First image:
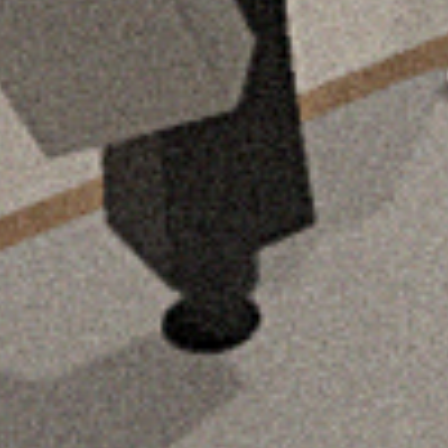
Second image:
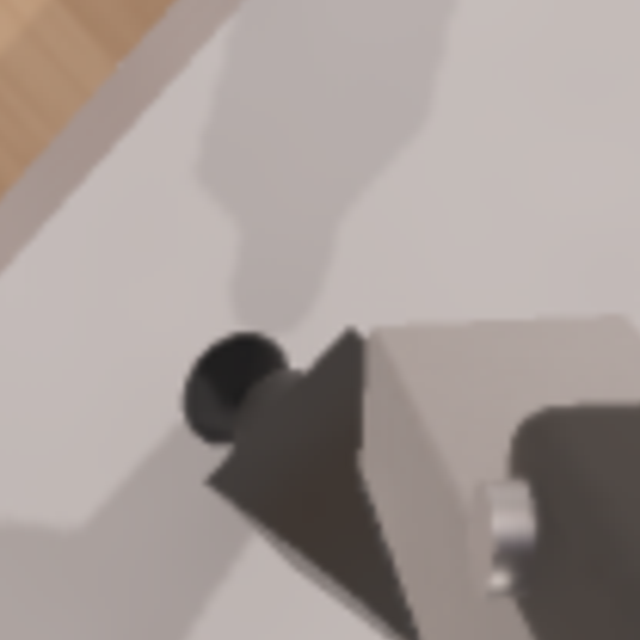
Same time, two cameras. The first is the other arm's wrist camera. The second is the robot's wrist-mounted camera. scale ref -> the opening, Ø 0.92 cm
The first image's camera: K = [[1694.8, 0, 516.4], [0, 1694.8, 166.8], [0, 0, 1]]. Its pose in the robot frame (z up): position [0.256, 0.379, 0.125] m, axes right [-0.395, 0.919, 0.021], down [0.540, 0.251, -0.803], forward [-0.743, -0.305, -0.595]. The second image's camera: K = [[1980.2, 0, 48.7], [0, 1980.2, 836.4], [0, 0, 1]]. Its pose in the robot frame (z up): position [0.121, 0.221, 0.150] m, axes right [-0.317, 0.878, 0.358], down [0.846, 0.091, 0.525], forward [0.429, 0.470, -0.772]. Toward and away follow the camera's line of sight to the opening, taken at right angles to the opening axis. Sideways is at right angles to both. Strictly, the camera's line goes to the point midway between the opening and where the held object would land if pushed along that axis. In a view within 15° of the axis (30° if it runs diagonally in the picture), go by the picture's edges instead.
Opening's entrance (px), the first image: (211, 320)
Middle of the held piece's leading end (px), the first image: (217, 280)
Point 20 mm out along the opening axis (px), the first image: (192, 152)
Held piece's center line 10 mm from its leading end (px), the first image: (208, 196)
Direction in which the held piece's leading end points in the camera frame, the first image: [-0.02, 0.80, 0.59]
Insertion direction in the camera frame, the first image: [-0.02, 0.80, 0.60]
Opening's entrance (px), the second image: (237, 390)
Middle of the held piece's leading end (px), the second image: (280, 418)
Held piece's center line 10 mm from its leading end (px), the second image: (341, 467)
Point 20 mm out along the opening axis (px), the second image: (356, 487)
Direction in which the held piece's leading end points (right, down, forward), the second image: [-0.36, -0.52, 0.77]
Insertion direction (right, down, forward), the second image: [-0.36, -0.53, 0.77]
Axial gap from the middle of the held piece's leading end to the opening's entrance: 5.5 mm
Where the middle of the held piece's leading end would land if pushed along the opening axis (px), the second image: (249, 393)
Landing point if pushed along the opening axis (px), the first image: (222, 324)
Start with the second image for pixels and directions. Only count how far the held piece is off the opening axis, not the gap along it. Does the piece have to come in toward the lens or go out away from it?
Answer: in
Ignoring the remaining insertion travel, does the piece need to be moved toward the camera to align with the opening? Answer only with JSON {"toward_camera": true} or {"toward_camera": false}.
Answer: {"toward_camera": true}
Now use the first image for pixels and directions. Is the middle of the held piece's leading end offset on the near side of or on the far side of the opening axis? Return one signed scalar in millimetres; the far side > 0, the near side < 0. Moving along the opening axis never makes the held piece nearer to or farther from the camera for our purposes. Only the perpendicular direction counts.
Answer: -0.7
